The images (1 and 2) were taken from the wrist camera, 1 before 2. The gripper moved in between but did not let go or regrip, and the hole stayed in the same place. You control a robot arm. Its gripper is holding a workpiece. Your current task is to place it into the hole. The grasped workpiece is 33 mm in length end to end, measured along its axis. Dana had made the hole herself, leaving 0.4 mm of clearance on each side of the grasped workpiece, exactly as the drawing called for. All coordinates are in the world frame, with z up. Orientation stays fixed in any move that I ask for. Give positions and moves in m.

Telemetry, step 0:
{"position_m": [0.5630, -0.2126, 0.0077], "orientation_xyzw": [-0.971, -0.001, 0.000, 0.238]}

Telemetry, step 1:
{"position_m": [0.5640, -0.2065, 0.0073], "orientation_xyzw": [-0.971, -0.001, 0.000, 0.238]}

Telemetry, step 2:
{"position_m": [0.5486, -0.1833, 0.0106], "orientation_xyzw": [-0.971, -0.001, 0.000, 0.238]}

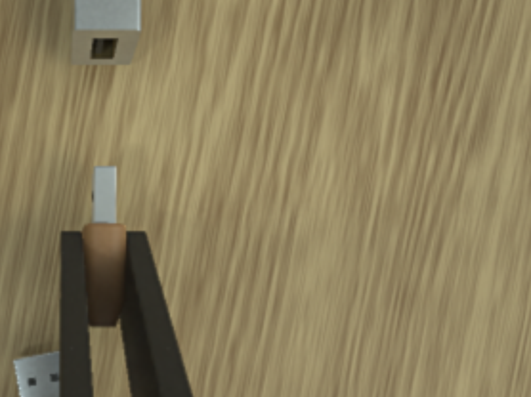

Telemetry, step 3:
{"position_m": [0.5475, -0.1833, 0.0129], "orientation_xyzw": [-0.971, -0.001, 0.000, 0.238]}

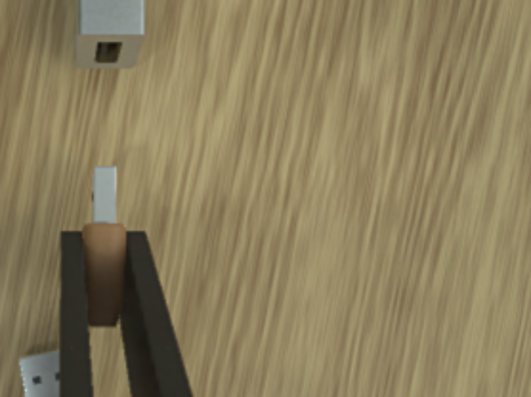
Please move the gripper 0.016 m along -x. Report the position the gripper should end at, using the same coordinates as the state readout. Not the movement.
[0.5315, -0.1833, 0.0129]
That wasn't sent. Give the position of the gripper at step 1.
[0.5640, -0.2065, 0.0073]
